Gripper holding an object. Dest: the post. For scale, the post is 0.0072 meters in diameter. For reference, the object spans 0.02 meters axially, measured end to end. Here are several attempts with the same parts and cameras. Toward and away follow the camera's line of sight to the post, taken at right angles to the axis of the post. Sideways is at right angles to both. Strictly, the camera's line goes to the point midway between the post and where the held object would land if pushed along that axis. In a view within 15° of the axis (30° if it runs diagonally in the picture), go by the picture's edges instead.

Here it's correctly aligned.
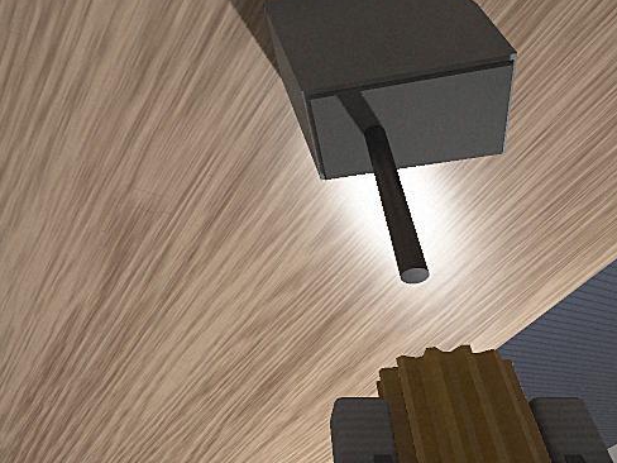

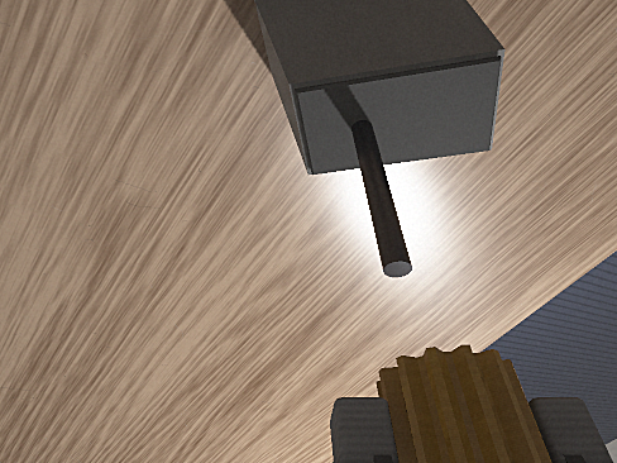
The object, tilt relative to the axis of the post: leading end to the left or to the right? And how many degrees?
0°
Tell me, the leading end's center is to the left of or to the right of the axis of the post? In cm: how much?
right, 0.4 cm
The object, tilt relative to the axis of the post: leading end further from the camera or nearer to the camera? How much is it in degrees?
0°
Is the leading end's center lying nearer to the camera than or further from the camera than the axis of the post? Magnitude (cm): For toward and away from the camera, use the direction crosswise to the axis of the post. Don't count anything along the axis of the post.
further, 0.3 cm
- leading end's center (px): [442, 375]
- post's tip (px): [397, 269]

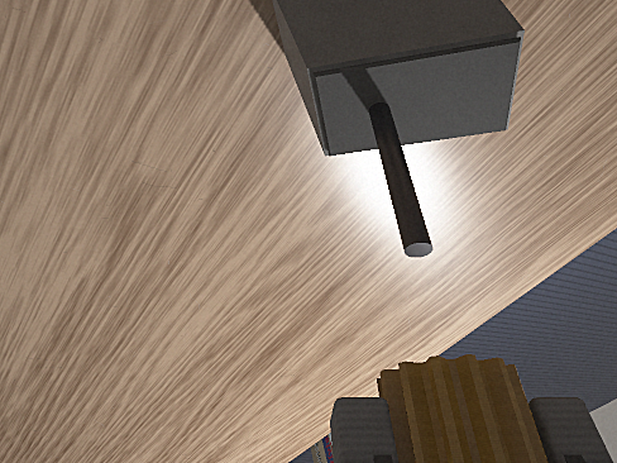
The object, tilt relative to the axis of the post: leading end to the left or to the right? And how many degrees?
right, 2°
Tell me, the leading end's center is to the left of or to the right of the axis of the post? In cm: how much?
left, 0.2 cm
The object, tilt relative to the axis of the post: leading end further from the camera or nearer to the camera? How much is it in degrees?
nearer, 4°
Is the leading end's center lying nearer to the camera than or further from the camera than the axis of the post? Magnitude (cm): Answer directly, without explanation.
0.0 cm
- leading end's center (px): [444, 374]
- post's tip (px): [418, 250]

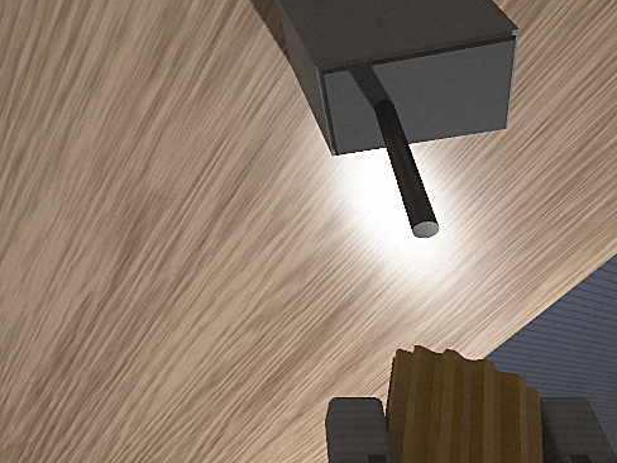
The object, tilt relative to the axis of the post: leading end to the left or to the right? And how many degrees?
right, 22°
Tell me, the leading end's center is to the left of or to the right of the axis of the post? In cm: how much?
left, 0.3 cm
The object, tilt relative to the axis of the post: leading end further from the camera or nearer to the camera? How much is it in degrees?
nearer, 2°
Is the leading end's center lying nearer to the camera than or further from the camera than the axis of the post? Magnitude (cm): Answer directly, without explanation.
further, 0.1 cm
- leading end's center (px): [461, 376]
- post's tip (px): [425, 230]

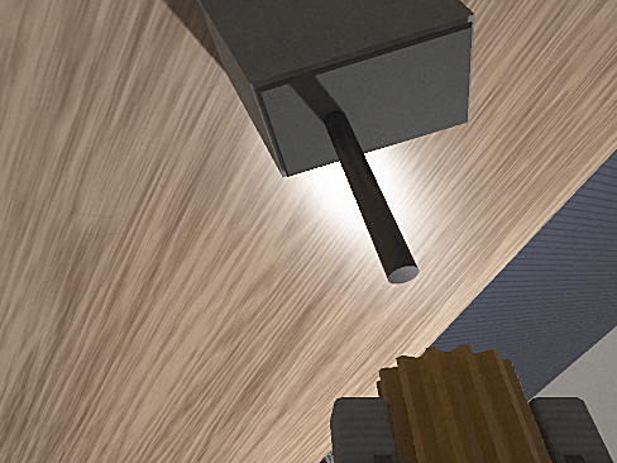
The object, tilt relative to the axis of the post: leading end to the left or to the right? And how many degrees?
right, 9°
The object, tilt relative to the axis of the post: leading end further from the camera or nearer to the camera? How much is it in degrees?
further, 5°
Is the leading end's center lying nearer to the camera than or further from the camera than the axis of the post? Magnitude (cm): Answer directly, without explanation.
further, 1.2 cm
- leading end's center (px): [442, 375]
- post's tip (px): [403, 275]

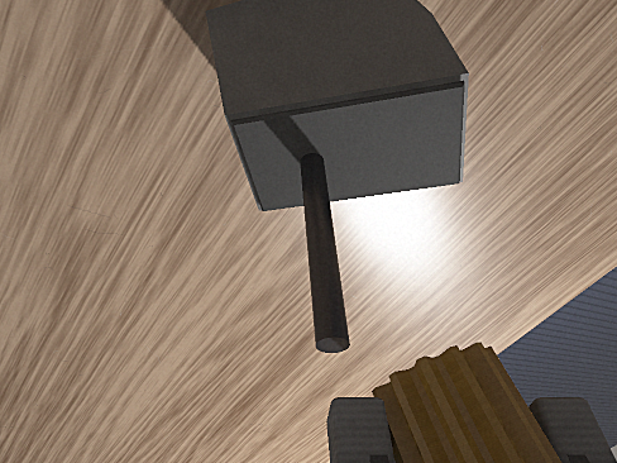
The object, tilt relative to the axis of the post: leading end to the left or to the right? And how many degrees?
left, 14°
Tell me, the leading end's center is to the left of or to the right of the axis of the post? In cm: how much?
right, 1.9 cm
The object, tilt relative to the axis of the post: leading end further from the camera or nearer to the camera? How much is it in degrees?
nearer, 5°
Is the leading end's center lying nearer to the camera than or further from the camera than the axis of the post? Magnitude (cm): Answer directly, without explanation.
further, 1.0 cm
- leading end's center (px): [431, 376]
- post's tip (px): [332, 345]

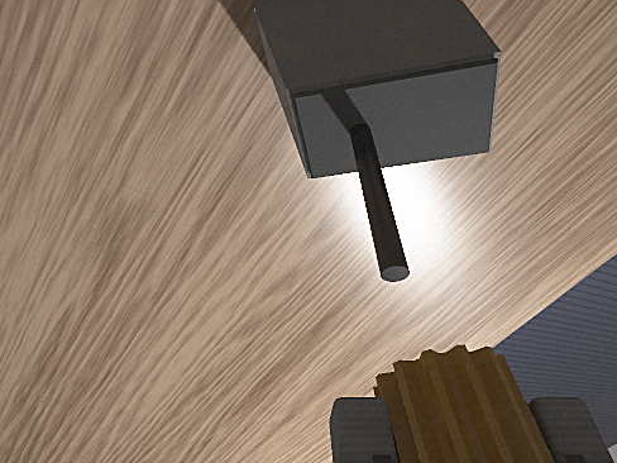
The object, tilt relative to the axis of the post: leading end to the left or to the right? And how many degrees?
left, 4°
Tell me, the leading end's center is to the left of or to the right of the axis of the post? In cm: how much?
right, 0.4 cm
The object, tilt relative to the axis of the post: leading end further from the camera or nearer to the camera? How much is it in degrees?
nearer, 2°
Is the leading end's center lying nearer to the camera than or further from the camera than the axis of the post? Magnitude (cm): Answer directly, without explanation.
further, 0.2 cm
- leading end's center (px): [438, 375]
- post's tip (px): [395, 274]

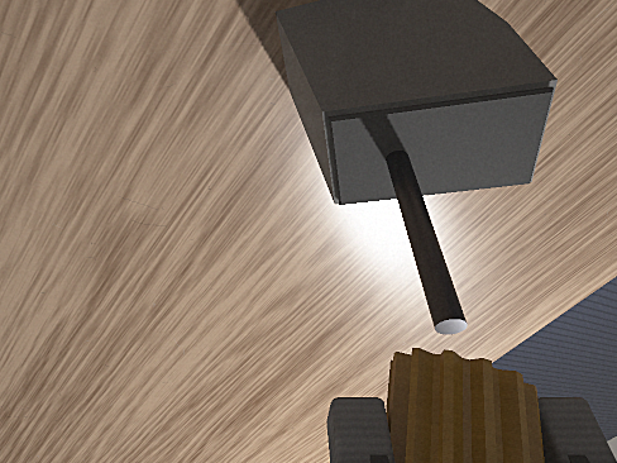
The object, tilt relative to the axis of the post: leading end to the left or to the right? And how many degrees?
right, 18°
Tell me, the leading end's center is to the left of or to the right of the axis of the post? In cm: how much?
left, 0.1 cm
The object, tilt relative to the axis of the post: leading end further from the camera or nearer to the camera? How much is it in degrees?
nearer, 2°
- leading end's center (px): [459, 376]
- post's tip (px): [451, 327]
